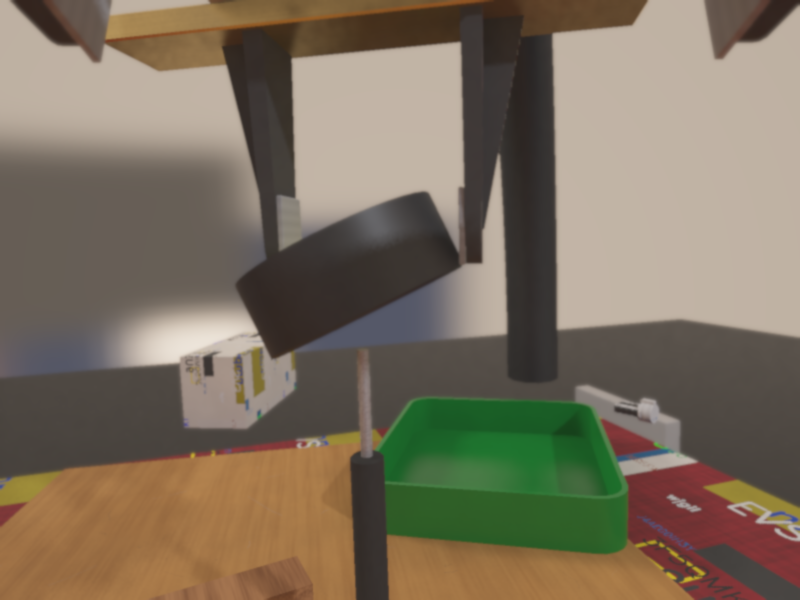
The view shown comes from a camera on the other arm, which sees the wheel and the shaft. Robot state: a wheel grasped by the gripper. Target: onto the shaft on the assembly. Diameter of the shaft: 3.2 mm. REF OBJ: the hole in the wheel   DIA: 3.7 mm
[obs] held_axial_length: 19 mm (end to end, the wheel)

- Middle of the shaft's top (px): (362, 349)
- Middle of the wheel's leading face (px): (369, 312)
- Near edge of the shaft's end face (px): (362, 350)
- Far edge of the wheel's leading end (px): (372, 309)
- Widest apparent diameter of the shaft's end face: 12 px
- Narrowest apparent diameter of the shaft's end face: 2 px
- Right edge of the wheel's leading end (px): (462, 266)
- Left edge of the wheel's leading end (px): (273, 359)
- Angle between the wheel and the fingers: 25°
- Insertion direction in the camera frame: [0.03, 0.99, 0.10]
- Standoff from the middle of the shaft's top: 10.7 mm
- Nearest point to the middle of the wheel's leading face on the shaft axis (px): (361, 309)
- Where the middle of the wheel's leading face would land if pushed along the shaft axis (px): (371, 354)

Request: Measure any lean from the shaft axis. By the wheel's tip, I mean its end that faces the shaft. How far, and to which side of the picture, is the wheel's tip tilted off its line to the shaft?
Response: 24° to the right

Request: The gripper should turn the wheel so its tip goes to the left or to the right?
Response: So the tip goes to the left.

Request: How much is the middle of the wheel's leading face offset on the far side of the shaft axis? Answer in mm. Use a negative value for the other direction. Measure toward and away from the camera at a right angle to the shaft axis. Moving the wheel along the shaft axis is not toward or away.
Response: -7.3

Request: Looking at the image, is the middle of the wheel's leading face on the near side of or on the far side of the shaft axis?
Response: Near side

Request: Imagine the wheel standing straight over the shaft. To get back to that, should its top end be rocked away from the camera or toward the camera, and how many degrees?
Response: Toward the camera, 6 degrees.
